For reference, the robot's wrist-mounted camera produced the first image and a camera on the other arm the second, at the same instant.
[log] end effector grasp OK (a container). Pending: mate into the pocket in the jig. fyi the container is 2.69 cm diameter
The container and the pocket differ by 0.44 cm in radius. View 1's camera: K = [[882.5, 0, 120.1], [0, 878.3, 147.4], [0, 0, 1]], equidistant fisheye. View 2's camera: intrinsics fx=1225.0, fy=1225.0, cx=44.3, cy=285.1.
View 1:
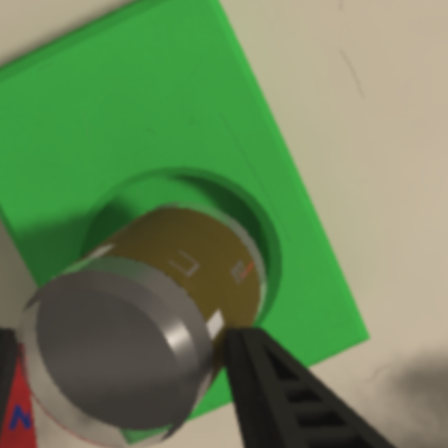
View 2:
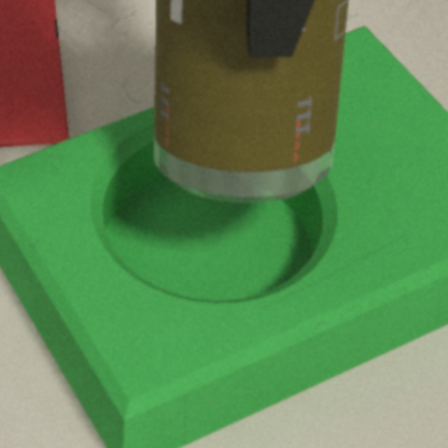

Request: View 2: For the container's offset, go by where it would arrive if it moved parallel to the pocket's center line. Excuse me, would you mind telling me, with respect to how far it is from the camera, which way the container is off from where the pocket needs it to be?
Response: Too near the camera
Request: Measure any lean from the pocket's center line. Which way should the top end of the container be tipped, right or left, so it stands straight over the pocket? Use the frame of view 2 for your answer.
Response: It should be tipped right.
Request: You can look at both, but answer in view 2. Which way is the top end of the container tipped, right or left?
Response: It's tipped left.
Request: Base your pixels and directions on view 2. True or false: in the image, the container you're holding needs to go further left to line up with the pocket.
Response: True
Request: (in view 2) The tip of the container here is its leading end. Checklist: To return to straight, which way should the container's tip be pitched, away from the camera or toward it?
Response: The tip should be pitched 22° away from the camera.
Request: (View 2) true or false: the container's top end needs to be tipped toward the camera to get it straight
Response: true
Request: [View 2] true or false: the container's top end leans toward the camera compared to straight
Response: false
